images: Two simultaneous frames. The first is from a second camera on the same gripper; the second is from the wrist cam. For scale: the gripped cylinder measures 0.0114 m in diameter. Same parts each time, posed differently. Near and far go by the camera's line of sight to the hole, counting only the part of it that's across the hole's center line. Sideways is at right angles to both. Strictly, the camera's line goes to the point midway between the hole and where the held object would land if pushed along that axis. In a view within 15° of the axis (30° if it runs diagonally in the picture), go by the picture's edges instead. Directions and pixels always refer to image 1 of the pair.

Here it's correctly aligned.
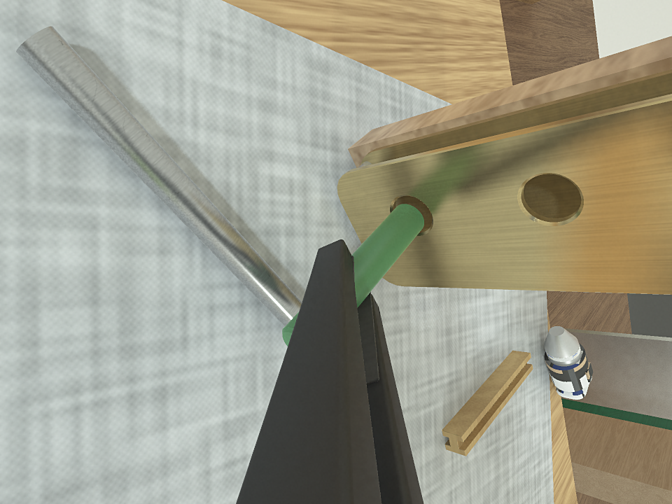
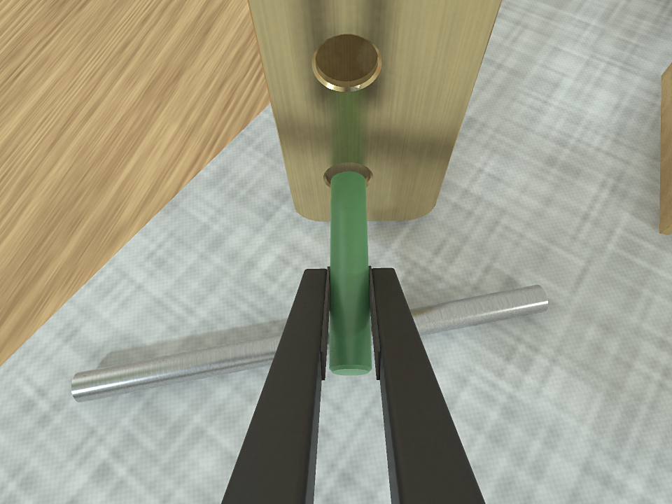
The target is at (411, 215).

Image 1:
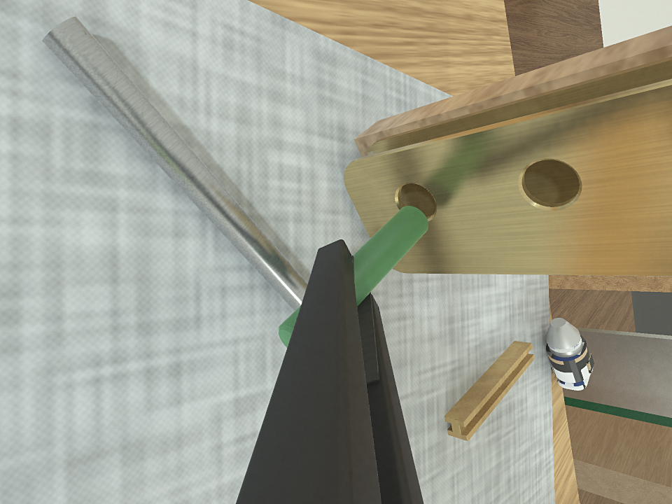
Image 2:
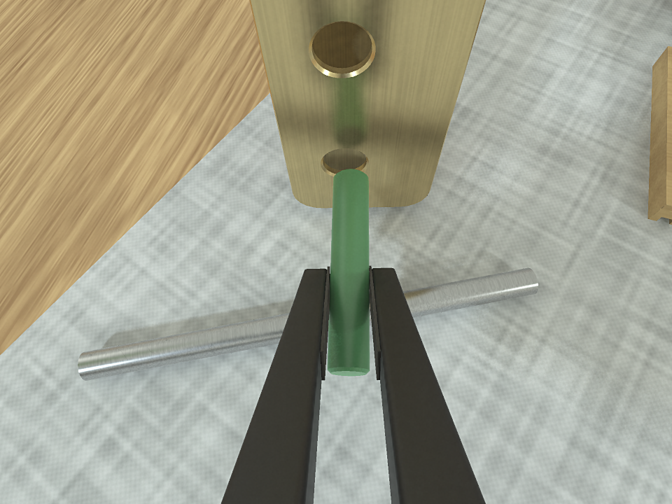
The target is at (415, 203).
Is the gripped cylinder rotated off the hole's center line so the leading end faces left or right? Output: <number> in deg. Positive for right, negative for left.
2
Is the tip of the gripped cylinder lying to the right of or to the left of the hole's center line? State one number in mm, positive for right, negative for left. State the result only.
3.4
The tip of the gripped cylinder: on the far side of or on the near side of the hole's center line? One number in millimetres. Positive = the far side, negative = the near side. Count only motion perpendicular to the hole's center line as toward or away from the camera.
-1.6
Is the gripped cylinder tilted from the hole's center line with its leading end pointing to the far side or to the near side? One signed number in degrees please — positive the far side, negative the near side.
-1
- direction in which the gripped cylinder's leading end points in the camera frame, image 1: [0.61, -0.56, 0.56]

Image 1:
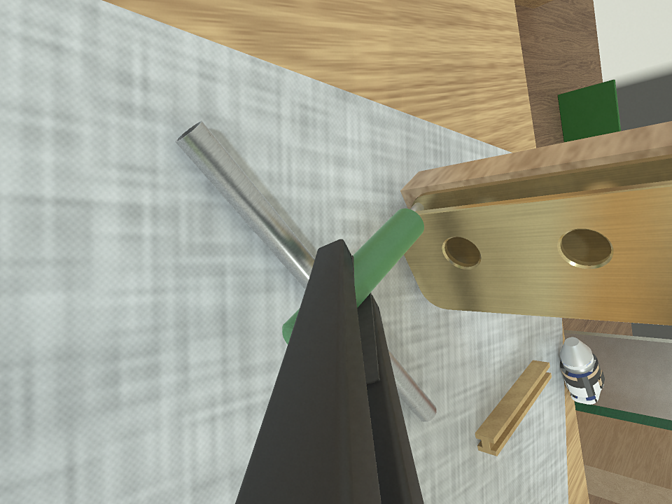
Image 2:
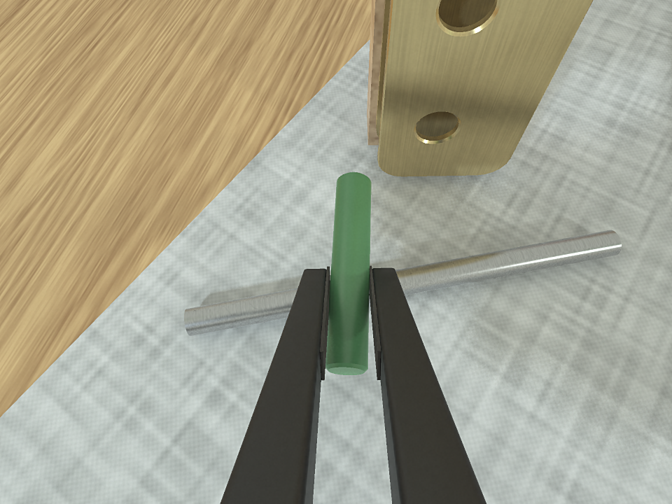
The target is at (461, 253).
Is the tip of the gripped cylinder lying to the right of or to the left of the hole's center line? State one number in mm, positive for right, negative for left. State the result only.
-21.6
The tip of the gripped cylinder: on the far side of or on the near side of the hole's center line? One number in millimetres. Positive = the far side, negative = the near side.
-20.2
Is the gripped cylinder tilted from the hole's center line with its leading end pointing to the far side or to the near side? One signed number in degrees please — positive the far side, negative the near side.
3
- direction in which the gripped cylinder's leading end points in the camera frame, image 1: [0.57, -0.54, 0.62]

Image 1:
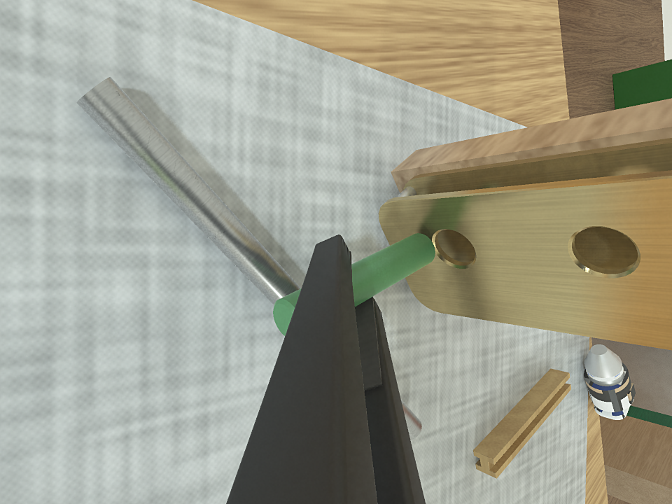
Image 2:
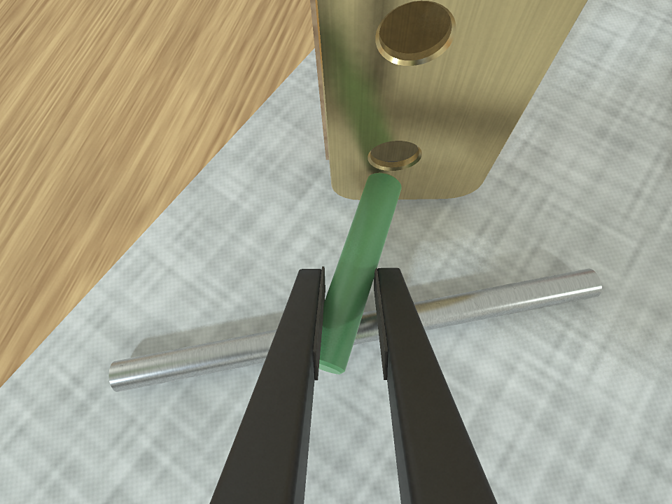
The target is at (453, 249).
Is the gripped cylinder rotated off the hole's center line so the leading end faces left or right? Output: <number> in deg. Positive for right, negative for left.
12
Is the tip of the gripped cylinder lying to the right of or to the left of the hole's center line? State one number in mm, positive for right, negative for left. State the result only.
-7.9
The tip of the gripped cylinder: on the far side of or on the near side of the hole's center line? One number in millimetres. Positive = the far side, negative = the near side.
6.4
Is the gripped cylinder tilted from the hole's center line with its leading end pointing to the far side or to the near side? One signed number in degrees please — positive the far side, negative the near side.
14
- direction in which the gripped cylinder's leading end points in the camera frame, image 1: [0.69, -0.30, 0.65]

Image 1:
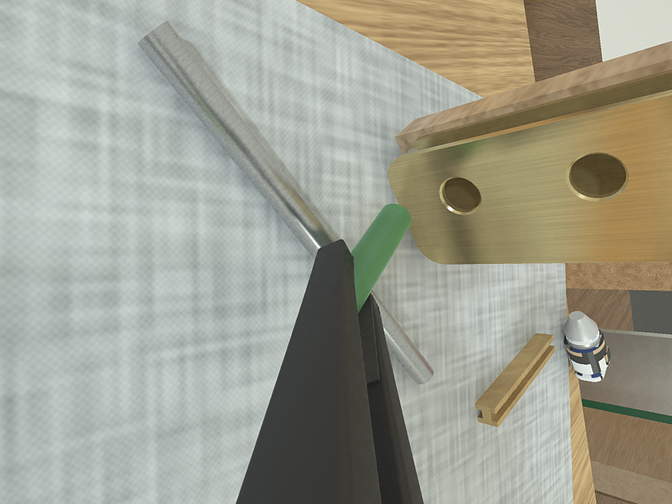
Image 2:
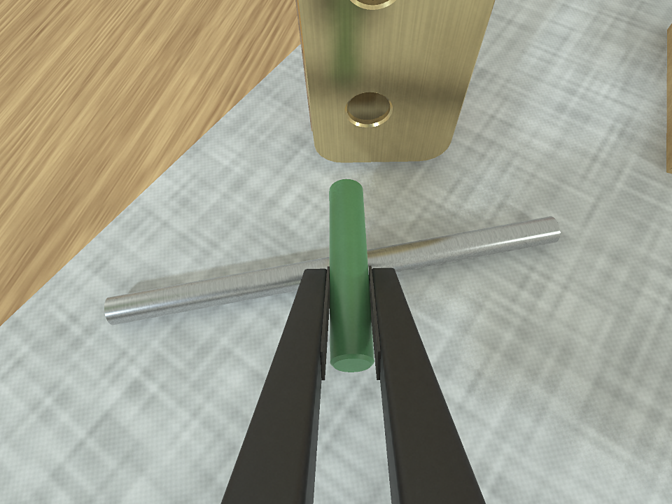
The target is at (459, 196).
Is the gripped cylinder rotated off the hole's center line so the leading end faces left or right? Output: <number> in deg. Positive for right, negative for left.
-6
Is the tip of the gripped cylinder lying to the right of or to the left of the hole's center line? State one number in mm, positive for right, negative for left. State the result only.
-12.5
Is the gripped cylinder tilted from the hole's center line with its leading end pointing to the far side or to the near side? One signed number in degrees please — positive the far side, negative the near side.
7
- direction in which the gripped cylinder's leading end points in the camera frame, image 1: [0.44, -0.59, 0.68]

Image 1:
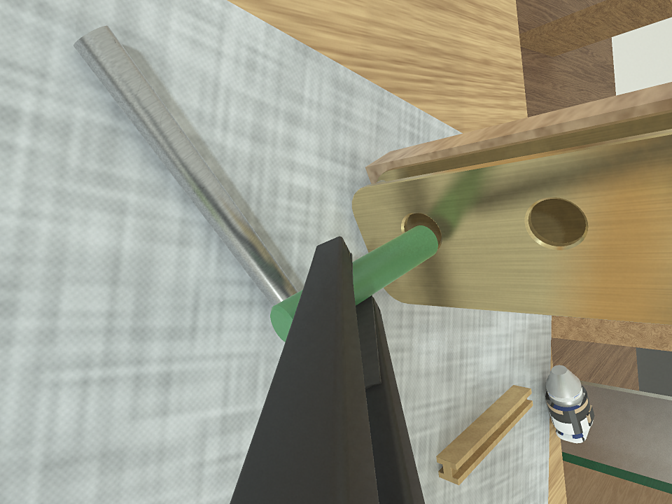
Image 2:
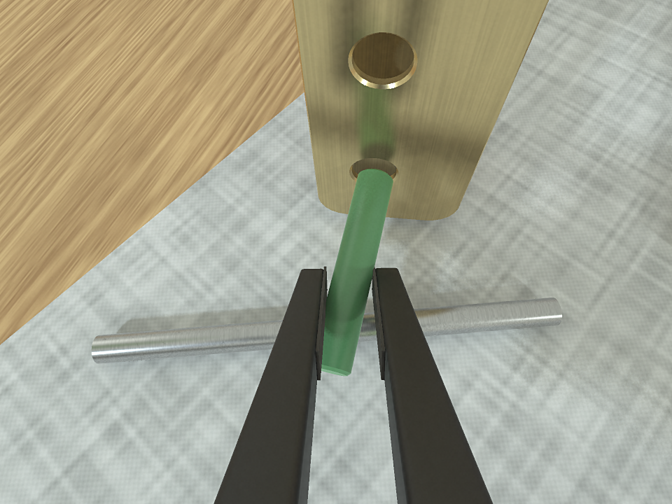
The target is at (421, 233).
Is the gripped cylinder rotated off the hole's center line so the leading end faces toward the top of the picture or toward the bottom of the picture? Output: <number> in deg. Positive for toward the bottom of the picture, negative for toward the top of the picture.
9
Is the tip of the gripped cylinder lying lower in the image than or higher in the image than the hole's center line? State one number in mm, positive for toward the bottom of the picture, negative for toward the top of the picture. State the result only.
2.8
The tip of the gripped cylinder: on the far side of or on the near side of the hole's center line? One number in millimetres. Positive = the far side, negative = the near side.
-3.0
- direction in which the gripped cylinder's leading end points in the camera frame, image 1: [0.72, -0.38, 0.59]
